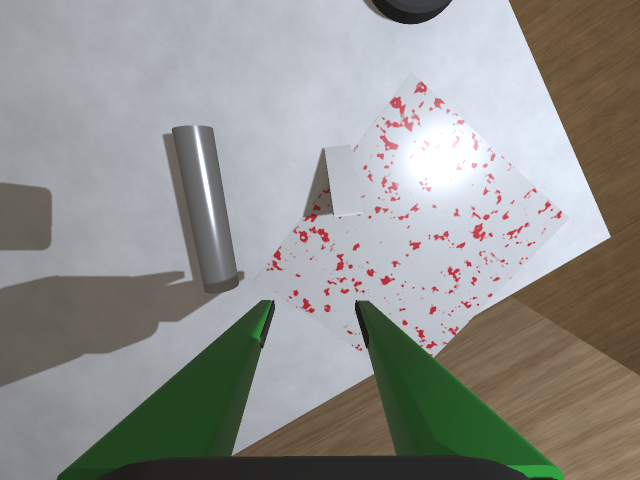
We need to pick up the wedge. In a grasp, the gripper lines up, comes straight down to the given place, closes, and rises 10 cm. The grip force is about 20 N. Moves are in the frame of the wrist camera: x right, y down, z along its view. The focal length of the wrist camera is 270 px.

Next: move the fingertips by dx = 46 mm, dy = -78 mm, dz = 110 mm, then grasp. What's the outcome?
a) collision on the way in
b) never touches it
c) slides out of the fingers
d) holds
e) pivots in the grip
a

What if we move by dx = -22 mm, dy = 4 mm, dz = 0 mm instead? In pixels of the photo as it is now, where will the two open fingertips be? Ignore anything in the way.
[235, 311] and [316, 311]

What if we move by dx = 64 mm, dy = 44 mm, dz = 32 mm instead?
[377, 358] and [443, 358]
